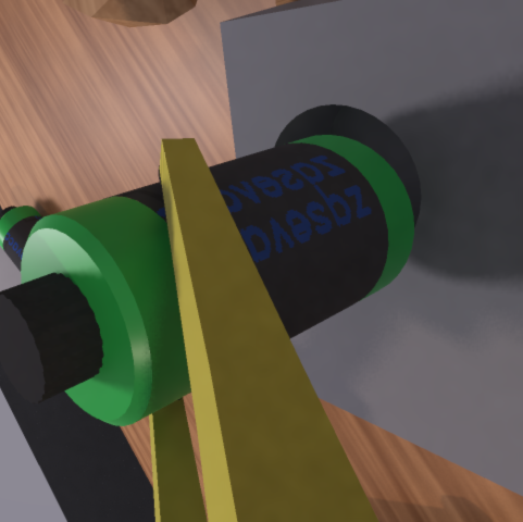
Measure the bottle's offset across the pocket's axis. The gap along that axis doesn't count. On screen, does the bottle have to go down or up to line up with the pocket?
Up

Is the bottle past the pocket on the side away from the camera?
No

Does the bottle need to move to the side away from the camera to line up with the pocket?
Yes

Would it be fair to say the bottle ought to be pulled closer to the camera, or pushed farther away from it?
pushed

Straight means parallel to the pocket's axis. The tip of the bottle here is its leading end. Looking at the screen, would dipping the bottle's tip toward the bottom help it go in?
No

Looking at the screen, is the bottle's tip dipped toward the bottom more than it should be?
Yes

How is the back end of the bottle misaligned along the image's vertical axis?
Tilted up

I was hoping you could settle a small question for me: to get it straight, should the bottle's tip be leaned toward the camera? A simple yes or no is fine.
Yes

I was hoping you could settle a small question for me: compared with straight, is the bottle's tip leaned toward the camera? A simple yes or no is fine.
No

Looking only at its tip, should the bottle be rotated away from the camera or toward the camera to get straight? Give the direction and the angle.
Toward the camera, 5°
